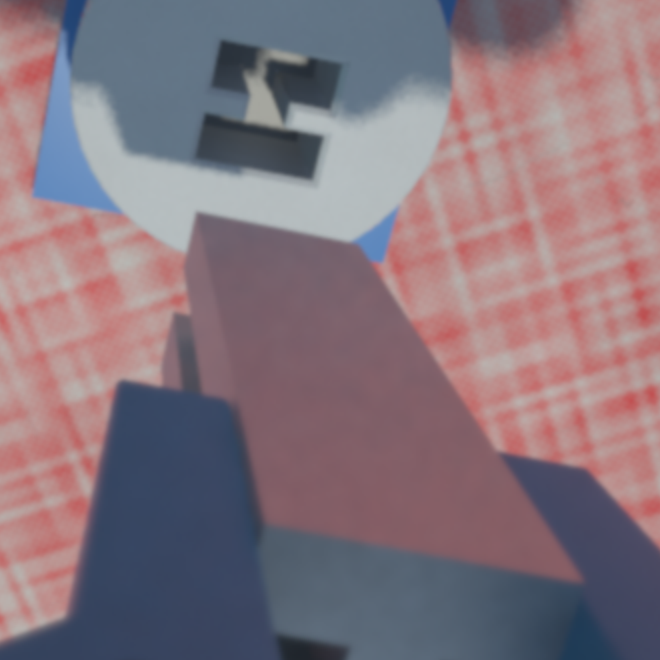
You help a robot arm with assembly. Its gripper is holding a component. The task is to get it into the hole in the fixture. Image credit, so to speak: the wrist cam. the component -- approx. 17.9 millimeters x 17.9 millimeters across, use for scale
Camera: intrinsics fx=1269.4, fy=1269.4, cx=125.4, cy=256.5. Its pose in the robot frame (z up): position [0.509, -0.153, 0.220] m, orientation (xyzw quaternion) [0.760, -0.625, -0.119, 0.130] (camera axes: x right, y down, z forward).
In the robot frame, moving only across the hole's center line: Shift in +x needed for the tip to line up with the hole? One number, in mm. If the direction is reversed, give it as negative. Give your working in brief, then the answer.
Move right ≈ 7.8 mm, along [0.47, -0.88, 0.00]
Move away from the camera ≈ -3.9 mm, along [-0.88, -0.47, 0.00]
x: 7.8 × 0.47 + -3.9 × -0.88 = 7.1 mm
=> 7.1
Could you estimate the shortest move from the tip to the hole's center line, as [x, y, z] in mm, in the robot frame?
[7.1, -5.0, 0.0]
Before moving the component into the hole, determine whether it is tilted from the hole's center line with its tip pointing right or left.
left
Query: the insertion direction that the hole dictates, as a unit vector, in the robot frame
[0.00, 0.00, -1.00]
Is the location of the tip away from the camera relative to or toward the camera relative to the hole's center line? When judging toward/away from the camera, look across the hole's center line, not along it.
away
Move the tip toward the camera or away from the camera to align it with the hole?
toward
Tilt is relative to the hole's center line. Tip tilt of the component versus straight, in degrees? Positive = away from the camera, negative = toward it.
+4°
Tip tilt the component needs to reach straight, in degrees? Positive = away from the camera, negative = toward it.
-4°
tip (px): (258, 305)
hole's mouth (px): (268, 113)
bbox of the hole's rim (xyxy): [197, 40, 340, 182]
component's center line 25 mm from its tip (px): (286, 392)
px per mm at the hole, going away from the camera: 6.3
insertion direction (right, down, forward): [0.02, -0.35, 0.94]
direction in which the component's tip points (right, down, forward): [0.00, -0.27, 0.96]
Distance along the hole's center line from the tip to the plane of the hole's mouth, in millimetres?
Hard to tell when looking along the axis: about 52 to 73 mm. A look from the side would settle it.
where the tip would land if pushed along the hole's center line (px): (226, 150)
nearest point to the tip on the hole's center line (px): (319, 254)
